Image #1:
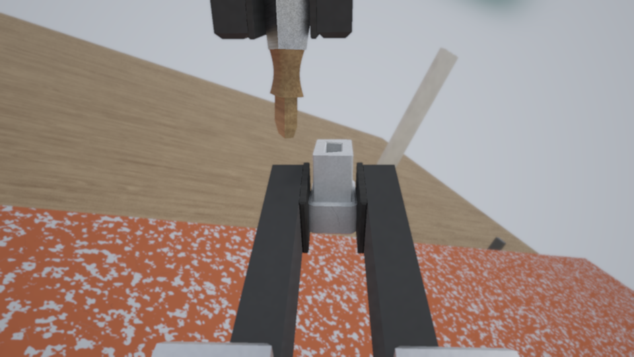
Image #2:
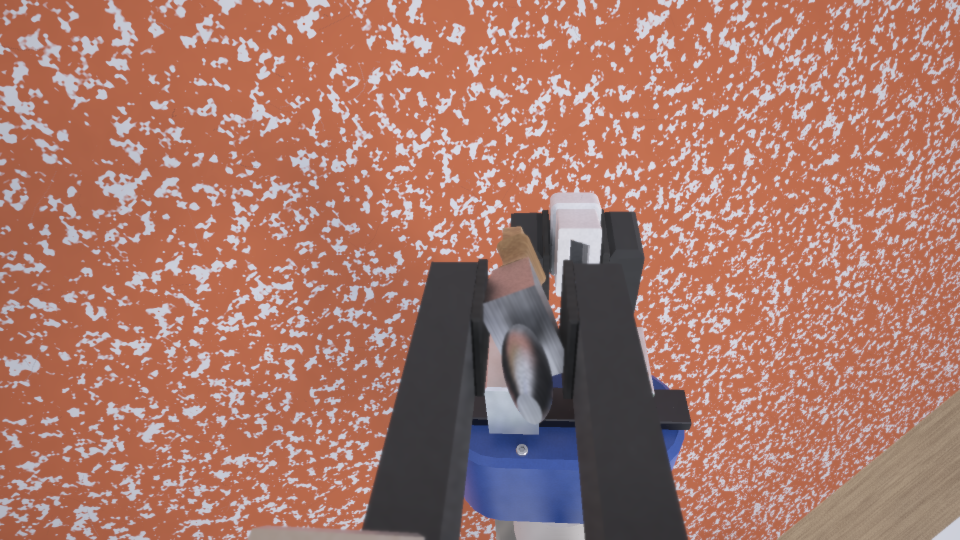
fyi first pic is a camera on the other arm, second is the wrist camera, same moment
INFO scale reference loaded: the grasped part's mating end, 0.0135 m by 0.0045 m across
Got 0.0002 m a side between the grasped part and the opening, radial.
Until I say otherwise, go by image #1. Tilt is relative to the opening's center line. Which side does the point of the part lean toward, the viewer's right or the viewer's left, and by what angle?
The viewer's left, 2°

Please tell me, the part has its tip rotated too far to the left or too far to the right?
Too far to the left.

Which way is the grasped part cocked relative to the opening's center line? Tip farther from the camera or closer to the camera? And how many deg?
0 degrees

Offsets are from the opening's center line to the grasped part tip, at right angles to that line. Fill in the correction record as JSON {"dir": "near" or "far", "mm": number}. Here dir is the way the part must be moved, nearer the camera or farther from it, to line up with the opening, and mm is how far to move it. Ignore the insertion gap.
{"dir": "near", "mm": 9}

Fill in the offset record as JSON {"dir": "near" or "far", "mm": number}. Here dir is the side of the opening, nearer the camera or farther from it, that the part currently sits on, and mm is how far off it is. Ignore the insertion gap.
{"dir": "far", "mm": 9}

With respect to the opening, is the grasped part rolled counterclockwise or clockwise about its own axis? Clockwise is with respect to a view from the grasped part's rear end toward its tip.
counterclockwise
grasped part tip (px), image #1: (286, 135)
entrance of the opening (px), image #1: (333, 146)
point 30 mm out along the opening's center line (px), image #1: (334, 42)
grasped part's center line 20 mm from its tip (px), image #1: (286, 72)
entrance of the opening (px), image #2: (578, 263)
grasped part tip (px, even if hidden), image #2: (520, 240)
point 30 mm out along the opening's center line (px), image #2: (588, 324)
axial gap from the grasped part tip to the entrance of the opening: 2 mm
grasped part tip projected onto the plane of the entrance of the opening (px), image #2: (520, 237)
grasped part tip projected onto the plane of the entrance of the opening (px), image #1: (286, 141)

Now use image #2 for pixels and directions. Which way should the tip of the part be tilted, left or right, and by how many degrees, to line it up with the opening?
Right, 2 degrees

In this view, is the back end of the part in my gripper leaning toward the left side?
No

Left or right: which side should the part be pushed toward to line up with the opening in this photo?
right

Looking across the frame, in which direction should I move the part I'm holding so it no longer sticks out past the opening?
To the right.

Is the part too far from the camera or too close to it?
Too close to the camera, by 9 mm.

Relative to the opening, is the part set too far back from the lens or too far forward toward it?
Too far forward toward the lens, 9 mm.
